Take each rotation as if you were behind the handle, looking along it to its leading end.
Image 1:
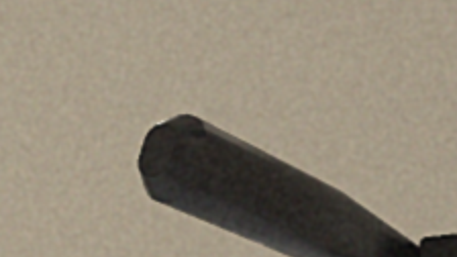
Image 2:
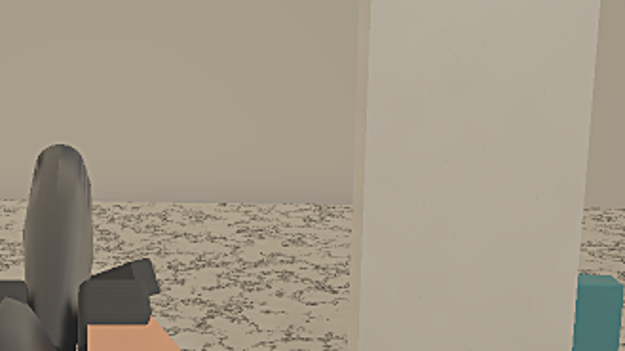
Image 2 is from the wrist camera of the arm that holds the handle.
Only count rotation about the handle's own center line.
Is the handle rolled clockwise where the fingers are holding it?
No
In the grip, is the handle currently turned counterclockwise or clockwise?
Counterclockwise
